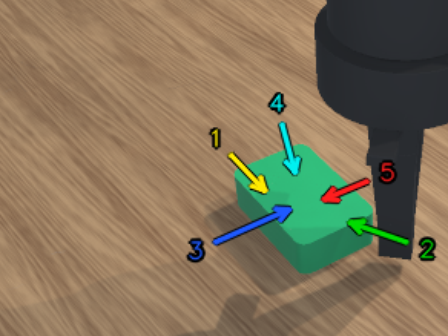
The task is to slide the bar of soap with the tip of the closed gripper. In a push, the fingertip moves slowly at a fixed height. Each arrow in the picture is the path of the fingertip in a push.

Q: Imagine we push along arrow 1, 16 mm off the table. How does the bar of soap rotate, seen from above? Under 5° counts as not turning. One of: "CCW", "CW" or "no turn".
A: CCW
